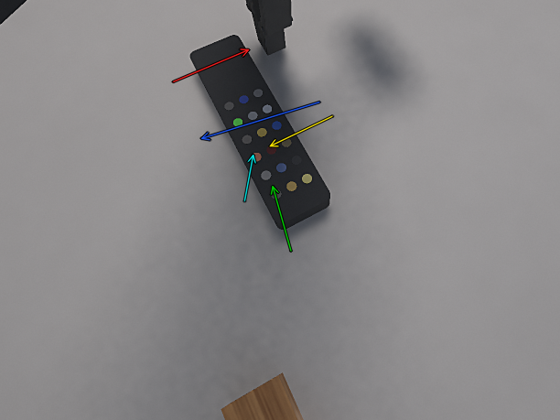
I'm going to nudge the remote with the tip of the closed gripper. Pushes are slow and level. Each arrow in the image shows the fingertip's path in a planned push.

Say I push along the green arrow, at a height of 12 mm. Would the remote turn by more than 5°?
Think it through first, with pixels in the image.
The push goes from (291, 250) to (272, 186).
In the image, it goes mostly up.
The center of mass is at (256, 125).
The push's line passes through the center of mass.
Pushing up, through the center of mass, slides it with almost no turn.
Answer: No.
